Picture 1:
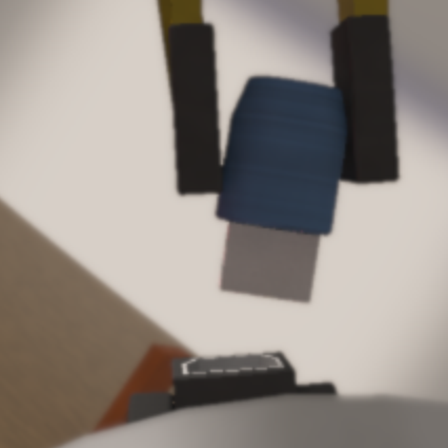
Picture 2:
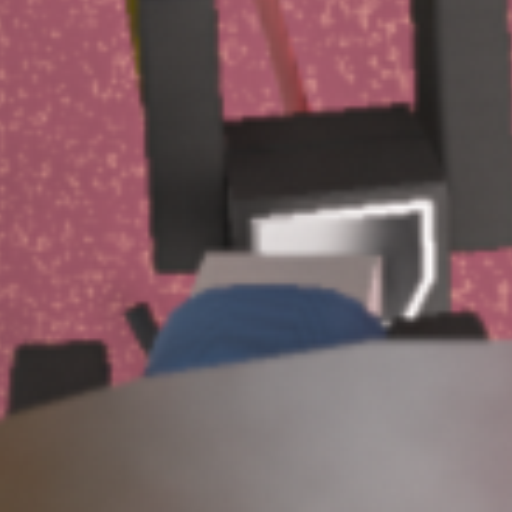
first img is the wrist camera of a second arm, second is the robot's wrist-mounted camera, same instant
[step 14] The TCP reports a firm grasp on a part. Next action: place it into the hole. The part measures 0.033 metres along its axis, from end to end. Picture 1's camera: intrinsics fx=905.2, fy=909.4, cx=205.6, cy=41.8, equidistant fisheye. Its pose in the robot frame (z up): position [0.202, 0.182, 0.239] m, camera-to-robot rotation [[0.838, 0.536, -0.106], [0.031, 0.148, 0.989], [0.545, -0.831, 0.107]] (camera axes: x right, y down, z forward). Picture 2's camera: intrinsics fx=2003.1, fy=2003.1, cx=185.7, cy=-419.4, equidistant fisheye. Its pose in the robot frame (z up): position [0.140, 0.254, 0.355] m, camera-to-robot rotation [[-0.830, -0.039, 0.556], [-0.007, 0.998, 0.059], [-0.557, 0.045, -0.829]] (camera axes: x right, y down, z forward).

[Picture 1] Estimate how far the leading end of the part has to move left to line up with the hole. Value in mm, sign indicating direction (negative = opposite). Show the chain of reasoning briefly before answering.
Tip at (261, 295), hole at (230, 363)
Gap along the axis ≈ 10.8 mm
Pushed straight in, it lands at (265, 363)
Its miss has a component of 34.3 px right
Scale that way ≈ 6.45 px/mm
Offset = 34.3 / 6.45 = 5.3 mm
=> 5.3
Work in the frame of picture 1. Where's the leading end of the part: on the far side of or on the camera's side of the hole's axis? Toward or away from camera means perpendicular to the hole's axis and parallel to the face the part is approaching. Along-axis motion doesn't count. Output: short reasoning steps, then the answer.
Picture 1: tip at (261, 295), hole at (230, 363)
Picture 2: tip at (294, 309), hole at (344, 272)
Let g be the gap along the axis, d the offset away from picture 1's camera, and s the offset to the right in picture 1
s ≈ 5.3 mm
In picture 1 it looks 10.2 mm out along the axis: 0.98 g + 0.2 d = 10.2
In picture 2 it looks 1.7 mm out along the axis: 0.41 g + 0.87 d - 0.26 s = 1.7
Solving: g = 10.7 mm, d = -1.5 mm
=> Camera's side
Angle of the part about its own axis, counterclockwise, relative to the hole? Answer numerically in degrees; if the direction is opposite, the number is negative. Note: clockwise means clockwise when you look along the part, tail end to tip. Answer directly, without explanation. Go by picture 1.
-1
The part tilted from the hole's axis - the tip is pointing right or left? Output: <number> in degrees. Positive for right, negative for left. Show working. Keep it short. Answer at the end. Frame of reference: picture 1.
Tip at (261, 295)
30 mm back along its center line: (291, 104)
If it were straight, that would be at (250, 101)
The difference has a component of 40.7 px right
At about 6.41 px/mm, that's 40.7 / 6.41 = 6.3 mm
Its tail end leans asin(6.3 / 30) = 12° that way, so its tip points left
=> -12
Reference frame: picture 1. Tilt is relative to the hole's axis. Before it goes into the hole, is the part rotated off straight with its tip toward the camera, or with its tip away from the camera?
It's rotated with its tip toward the camera.
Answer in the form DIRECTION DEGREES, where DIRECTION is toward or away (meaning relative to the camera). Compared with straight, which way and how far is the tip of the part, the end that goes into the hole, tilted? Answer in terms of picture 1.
toward 4
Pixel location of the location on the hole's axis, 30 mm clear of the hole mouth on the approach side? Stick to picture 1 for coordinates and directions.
(220, 172)
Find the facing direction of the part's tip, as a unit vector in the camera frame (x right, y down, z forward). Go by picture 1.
[-0.16, 0.96, -0.21]
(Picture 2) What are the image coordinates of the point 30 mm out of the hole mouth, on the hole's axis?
(392, 432)
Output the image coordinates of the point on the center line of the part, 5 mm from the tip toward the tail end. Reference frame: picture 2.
(286, 338)
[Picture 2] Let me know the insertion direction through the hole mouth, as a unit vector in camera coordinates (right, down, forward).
[-0.04, -0.06, 1.00]
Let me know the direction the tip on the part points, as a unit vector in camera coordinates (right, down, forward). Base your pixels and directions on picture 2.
[0.17, -0.12, 0.98]
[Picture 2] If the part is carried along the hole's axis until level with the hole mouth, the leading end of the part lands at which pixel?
(283, 258)
